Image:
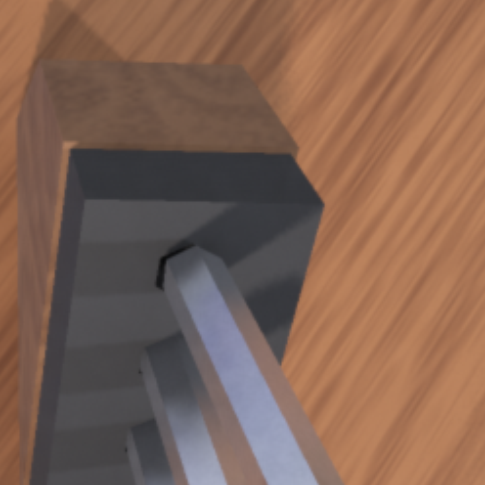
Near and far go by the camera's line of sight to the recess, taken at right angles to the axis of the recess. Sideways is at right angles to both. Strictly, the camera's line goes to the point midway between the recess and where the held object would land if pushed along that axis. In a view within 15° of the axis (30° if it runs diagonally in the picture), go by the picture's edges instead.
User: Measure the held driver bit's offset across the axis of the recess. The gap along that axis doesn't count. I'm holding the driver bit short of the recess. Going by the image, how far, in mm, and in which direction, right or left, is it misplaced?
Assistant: 0.7 mm, right

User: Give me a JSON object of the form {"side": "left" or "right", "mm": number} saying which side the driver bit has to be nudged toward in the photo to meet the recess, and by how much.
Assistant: {"side": "left", "mm": 0.7}

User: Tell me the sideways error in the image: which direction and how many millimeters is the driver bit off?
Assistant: Right, 0.7 mm

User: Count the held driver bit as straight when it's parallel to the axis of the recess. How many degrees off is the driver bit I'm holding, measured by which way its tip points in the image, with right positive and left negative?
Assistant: -2°

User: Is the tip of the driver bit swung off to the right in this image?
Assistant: No.

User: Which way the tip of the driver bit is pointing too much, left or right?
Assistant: It points too much to the left.

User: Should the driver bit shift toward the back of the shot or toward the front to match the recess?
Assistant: Toward the back

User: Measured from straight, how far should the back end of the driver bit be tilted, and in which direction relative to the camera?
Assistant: 2°, away from the camera

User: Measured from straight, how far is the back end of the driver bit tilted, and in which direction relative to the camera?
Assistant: 2°, toward the camera

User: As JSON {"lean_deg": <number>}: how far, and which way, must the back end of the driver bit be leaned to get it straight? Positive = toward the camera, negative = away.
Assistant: {"lean_deg": -2}
